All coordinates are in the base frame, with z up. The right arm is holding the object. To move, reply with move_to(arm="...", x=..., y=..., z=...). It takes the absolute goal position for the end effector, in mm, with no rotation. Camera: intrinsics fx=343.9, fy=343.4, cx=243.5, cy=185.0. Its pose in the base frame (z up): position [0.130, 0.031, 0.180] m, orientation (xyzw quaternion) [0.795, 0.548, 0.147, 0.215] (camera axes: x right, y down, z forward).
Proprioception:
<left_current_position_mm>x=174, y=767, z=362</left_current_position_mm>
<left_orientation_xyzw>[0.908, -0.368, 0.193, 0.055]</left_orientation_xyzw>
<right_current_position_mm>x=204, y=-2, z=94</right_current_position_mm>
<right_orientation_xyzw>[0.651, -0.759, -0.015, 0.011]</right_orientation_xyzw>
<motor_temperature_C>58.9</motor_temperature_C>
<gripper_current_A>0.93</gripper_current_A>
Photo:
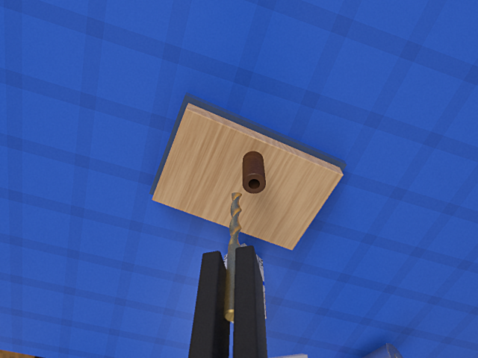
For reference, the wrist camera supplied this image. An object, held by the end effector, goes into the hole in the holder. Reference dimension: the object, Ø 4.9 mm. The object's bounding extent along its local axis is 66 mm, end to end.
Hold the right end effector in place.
move_to(arm="right", x=204, y=-2, z=94)
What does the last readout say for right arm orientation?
[0.651, -0.759, -0.015, 0.011]
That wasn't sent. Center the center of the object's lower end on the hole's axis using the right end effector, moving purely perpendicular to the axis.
move_to(arm="right", x=206, y=6, z=94)
